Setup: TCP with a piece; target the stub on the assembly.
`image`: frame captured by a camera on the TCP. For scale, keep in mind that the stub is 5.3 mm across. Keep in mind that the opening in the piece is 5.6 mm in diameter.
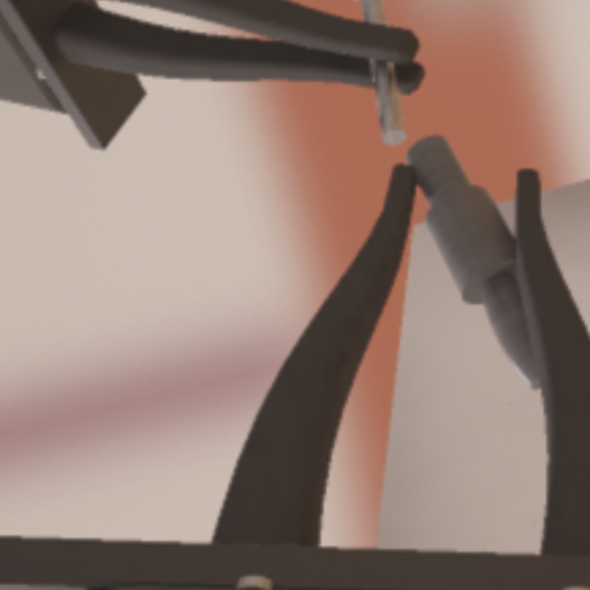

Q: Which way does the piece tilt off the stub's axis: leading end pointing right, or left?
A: Left
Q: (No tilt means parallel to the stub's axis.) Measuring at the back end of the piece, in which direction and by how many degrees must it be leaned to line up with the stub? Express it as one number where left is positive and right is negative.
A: +14°
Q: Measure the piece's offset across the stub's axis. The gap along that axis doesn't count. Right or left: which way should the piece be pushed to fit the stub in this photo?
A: It should be pushed to the left.
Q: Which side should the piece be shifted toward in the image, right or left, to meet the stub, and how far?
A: Left, 6 mm
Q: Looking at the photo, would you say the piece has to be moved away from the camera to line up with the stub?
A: Yes
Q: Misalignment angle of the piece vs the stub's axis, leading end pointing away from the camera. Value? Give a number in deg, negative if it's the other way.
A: -2
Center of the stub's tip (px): [394, 137]
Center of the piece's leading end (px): [426, 150]
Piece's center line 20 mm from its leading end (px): [465, 222]
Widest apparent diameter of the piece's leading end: 46 px
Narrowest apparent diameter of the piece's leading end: 27 px
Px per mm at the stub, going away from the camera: 2.9
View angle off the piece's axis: 55°
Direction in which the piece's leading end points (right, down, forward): [-0.43, -0.75, 0.50]
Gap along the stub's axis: 0.009 m
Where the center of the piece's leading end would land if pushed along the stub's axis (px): [421, 119]
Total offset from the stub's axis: 0.008 m
